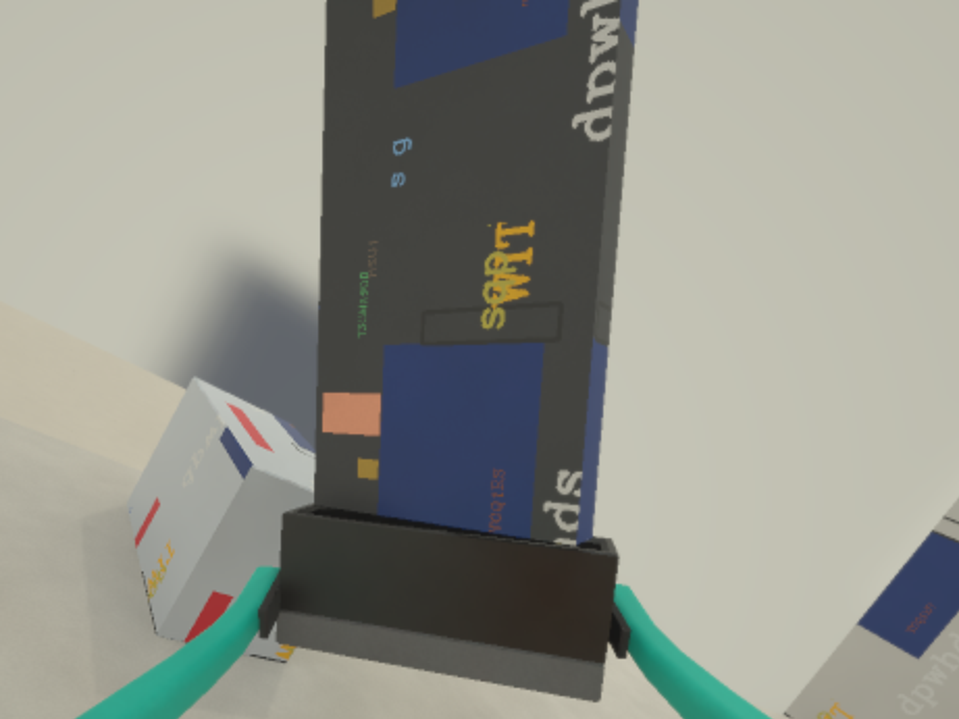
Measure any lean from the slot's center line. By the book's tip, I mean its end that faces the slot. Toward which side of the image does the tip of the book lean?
Right
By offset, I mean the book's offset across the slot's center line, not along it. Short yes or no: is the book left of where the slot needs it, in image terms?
Yes
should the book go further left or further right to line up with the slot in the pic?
further right
